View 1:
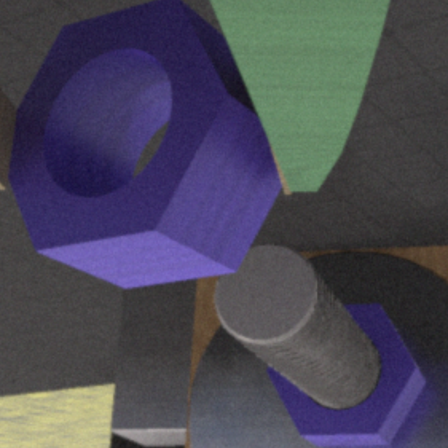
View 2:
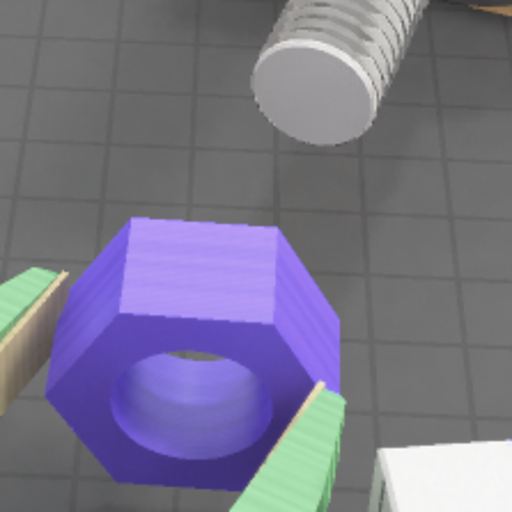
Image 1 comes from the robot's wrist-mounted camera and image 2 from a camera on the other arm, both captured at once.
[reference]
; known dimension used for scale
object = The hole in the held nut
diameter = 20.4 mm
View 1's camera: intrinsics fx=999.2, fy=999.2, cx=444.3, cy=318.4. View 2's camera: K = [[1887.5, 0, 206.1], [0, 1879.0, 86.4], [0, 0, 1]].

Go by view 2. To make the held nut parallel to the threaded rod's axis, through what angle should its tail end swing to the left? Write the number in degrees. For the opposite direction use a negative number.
15
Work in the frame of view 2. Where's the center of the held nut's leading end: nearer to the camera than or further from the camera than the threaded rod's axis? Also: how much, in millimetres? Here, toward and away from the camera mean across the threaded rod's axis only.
further, 4 mm
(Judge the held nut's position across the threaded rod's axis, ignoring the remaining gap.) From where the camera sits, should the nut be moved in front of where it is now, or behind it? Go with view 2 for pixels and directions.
in front
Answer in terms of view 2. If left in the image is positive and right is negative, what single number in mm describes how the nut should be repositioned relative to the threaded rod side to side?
-1 mm
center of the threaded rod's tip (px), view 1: (264, 291)
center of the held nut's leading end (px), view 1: (189, 173)
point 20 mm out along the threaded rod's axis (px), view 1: (228, 254)
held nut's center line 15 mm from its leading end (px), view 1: (116, 128)
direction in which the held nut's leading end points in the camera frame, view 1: [0.39, 0.25, 0.88]
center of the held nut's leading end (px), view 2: (199, 308)
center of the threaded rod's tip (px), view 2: (311, 96)
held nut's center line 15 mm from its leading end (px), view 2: (192, 394)
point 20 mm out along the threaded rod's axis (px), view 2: (269, 181)
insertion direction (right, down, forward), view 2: [0.33, -0.59, 0.74]
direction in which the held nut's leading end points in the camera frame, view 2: [0.06, -0.63, 0.77]
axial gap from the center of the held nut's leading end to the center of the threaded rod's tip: 43 mm
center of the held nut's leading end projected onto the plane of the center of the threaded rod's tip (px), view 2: (297, 114)
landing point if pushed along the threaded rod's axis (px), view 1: (275, 270)
